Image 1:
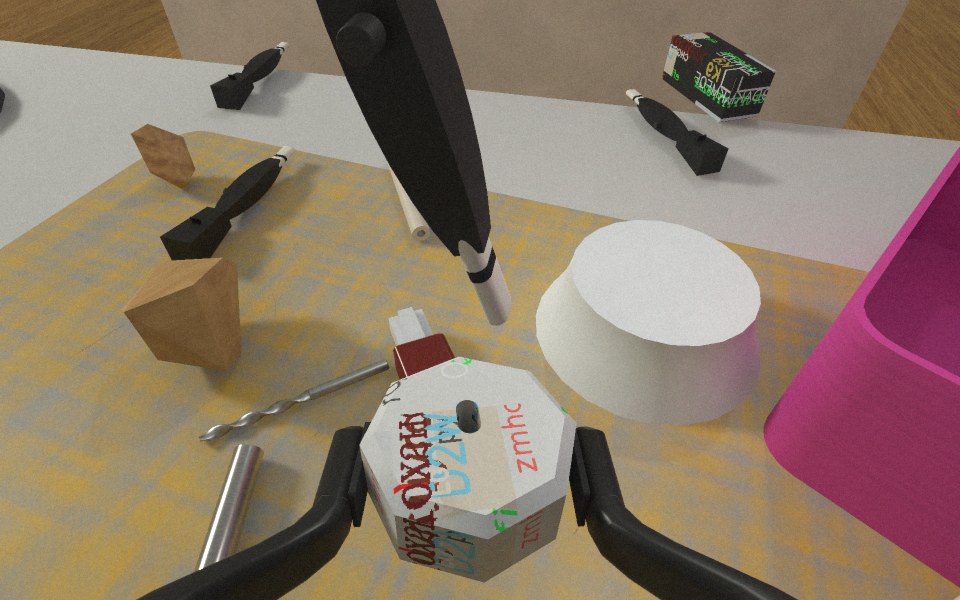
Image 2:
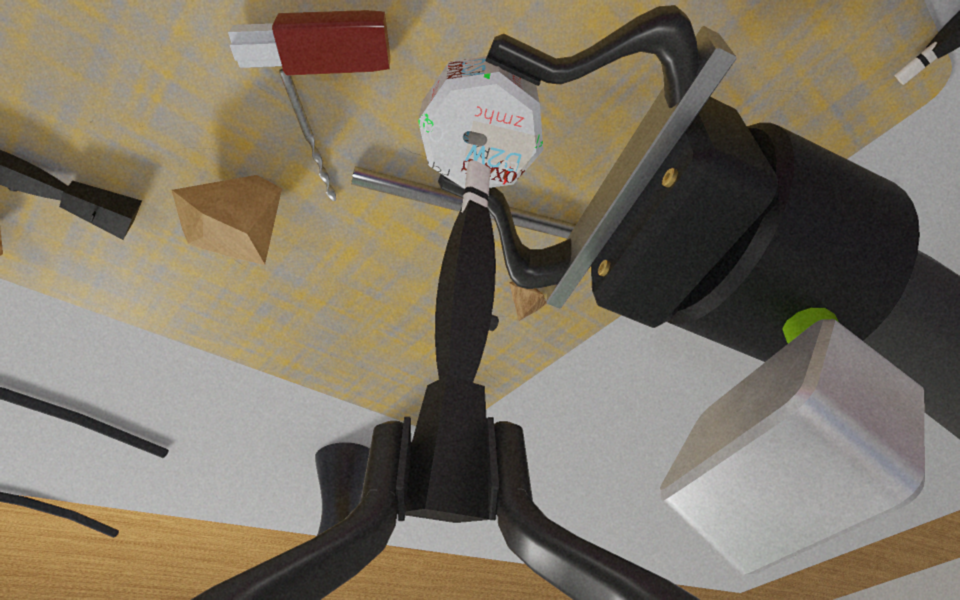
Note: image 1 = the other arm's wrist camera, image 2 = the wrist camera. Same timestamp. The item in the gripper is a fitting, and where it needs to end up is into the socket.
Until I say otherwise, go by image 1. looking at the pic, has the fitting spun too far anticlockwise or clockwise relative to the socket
clockwise
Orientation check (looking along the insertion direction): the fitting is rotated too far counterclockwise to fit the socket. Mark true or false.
False
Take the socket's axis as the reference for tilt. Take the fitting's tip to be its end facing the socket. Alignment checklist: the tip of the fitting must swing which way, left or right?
left
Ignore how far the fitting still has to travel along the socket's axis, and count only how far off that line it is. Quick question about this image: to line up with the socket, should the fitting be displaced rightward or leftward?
It should be displaced leftward.
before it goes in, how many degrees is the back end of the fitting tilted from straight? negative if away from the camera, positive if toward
+4°
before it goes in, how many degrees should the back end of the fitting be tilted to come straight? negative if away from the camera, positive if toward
-4°
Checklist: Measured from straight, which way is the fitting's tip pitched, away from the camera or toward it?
The tip is pitched 4° away from the camera.
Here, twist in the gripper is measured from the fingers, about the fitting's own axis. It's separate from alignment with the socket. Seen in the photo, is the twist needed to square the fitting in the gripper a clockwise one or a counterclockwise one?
It's a counterclockwise twist.
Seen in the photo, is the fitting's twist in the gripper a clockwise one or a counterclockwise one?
It's a clockwise twist.
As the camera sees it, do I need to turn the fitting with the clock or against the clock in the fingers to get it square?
against
